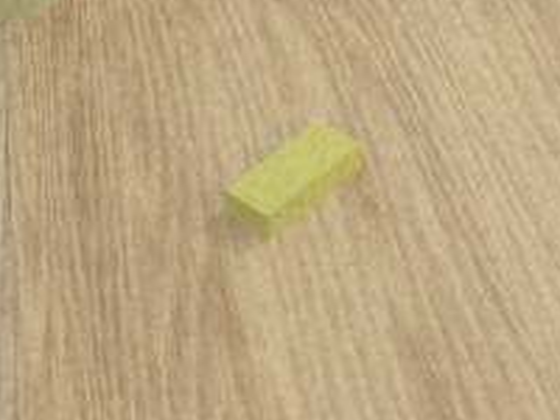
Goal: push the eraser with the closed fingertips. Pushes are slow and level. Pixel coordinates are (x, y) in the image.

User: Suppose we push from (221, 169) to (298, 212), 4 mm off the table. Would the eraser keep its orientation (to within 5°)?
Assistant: No
